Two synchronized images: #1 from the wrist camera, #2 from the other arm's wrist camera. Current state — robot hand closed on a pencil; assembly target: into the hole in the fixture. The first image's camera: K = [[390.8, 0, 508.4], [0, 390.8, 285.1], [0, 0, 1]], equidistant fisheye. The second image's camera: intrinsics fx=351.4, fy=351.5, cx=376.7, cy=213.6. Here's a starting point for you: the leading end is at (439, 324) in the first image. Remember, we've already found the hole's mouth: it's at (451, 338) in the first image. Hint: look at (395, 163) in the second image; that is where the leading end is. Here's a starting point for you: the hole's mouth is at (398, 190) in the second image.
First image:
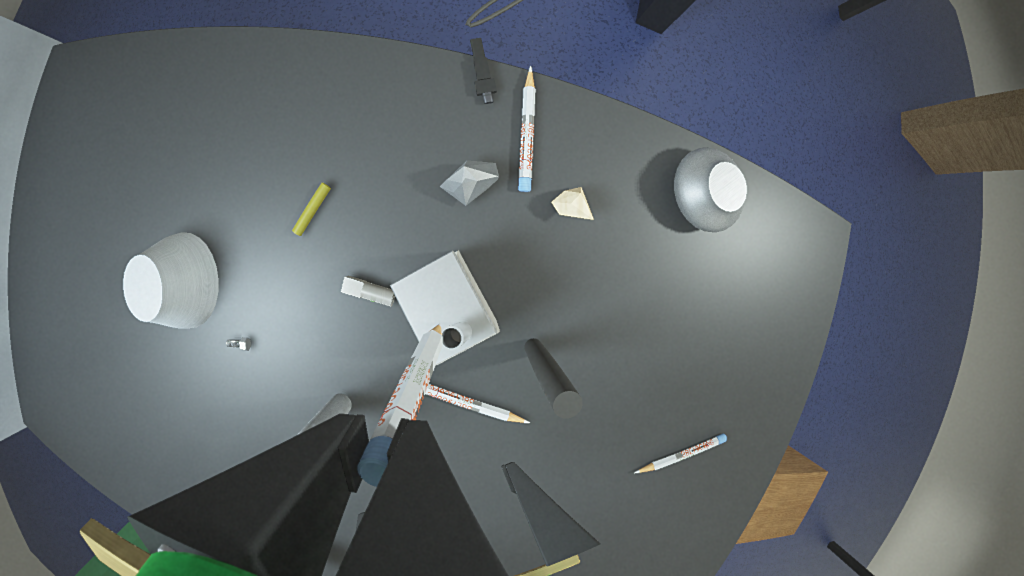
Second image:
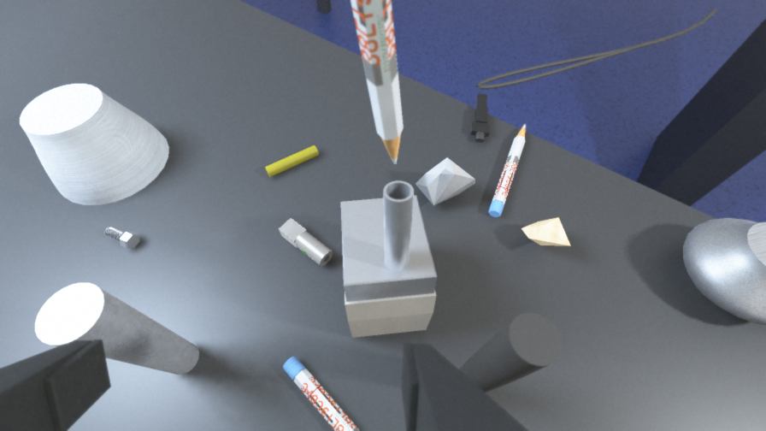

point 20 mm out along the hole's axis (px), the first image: (445, 341)
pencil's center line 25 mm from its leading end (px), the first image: (432, 341)
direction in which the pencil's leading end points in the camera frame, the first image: [-0.02, -0.24, 0.97]
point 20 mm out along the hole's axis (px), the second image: (399, 156)
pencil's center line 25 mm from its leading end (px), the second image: (389, 127)
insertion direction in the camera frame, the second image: [0.03, 0.69, 0.73]
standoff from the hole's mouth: 8.7 mm
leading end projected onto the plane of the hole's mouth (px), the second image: (394, 177)
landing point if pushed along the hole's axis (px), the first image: (442, 323)
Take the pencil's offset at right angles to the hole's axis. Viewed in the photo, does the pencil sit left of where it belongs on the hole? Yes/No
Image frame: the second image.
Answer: Yes
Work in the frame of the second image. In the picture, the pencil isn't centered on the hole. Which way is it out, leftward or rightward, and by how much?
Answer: Leftward, 1.9 mm
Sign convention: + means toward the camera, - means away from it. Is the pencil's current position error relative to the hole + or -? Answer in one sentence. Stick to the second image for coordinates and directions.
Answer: The error is -.
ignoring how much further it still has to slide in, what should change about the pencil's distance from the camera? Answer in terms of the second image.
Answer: make it closer
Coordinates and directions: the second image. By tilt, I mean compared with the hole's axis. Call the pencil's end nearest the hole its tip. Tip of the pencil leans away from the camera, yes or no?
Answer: Yes
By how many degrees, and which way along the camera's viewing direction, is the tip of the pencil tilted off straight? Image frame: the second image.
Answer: 16° away from the camera
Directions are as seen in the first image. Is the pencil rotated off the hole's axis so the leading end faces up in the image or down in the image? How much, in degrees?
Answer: 17 degrees up
